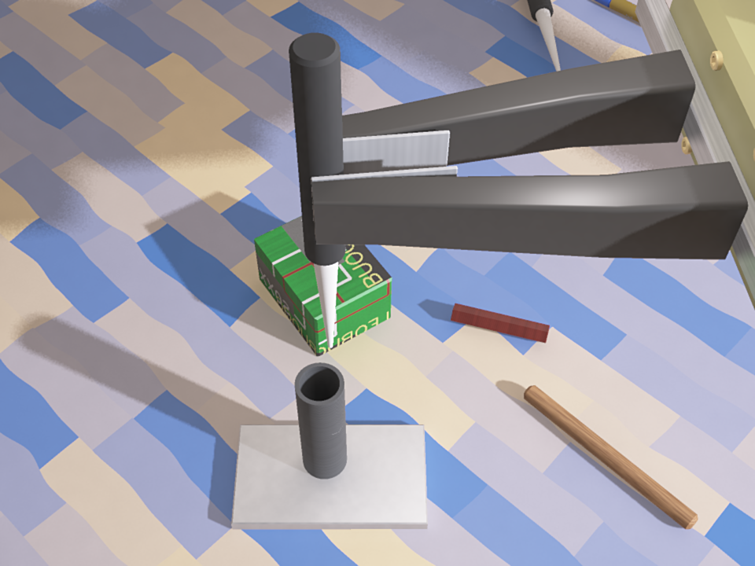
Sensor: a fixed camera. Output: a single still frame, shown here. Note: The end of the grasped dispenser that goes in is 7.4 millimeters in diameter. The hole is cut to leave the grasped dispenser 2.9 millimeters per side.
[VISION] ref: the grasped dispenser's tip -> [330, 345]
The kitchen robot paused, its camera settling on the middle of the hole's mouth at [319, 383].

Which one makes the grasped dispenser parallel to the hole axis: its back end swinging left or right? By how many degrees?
0°
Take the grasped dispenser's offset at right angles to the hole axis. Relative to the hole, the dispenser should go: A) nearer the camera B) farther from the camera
A
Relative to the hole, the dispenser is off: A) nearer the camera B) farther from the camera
B
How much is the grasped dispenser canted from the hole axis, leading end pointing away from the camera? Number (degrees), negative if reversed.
0
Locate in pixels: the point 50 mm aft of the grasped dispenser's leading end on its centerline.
[324, 245]
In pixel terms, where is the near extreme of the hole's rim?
[320, 401]
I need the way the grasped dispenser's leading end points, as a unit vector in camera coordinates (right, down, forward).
[-0.01, 0.60, 0.80]
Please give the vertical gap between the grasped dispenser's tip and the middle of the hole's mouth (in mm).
15.3 mm
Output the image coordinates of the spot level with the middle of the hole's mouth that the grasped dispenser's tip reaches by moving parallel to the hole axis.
[331, 371]
